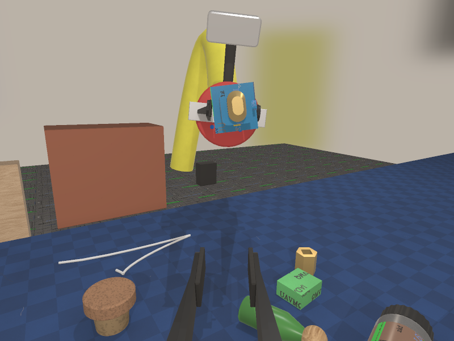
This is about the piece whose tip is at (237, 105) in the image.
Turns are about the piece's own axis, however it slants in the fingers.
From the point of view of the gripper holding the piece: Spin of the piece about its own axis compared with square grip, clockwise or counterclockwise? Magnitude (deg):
Clockwise, 12 deg
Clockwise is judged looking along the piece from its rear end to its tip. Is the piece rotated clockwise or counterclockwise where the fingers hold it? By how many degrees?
Clockwise, 12 deg
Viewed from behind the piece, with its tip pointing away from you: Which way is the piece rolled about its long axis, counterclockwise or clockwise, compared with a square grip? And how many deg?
Clockwise, 12 deg
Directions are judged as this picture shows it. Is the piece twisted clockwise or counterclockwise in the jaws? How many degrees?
Counterclockwise, 12 deg
